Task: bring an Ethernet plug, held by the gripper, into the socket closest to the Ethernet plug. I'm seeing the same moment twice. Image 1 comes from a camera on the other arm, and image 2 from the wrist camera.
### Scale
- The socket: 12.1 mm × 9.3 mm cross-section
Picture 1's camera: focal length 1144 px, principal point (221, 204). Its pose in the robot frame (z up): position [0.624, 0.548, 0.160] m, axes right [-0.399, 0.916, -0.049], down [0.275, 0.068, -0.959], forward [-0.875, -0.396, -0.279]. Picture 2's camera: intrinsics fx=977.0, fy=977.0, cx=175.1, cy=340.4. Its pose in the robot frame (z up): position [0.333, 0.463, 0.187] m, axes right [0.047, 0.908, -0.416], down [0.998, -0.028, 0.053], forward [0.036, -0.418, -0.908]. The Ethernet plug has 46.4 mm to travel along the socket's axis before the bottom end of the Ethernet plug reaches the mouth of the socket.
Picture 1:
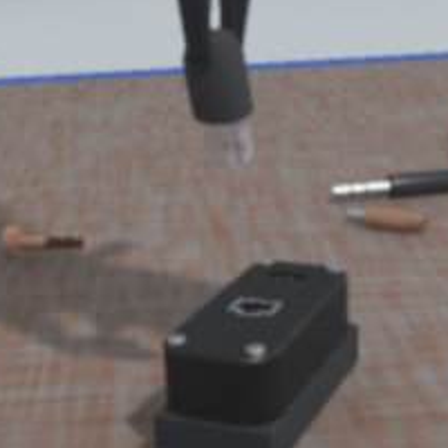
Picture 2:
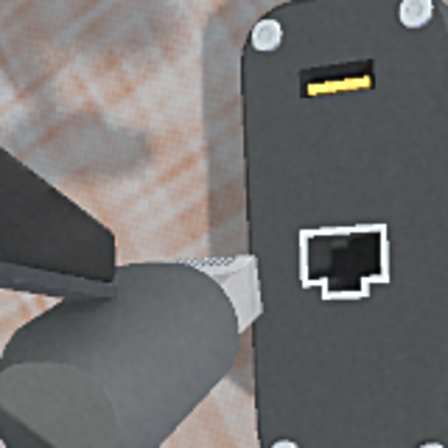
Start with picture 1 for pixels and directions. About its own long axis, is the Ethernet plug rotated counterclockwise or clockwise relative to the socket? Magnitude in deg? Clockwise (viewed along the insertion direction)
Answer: 1° clockwise

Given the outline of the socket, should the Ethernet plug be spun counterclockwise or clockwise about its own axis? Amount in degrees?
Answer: 1° counterclockwise

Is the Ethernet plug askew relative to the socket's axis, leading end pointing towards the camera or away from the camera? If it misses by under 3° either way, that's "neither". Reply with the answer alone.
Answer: Away

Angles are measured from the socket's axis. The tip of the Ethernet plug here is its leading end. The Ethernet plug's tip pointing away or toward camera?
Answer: away

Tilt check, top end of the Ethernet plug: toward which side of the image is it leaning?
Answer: Left

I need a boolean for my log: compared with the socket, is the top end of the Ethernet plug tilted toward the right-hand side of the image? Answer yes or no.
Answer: no

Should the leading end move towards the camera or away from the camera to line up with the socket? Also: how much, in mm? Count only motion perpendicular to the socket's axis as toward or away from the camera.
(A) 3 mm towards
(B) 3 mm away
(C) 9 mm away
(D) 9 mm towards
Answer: B
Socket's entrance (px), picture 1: (255, 306)
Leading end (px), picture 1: (231, 159)
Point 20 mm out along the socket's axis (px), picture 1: (252, 243)
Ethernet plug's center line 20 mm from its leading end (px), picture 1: (220, 97)
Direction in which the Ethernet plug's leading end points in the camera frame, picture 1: [0.16, 0.84, 0.52]
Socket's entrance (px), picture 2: (343, 255)
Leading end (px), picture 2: (212, 284)
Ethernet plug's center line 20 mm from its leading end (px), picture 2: (142, 342)
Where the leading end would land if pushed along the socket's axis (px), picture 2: (322, 284)
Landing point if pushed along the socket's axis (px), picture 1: (239, 310)

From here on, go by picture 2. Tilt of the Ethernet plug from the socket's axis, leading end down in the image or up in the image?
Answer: Up
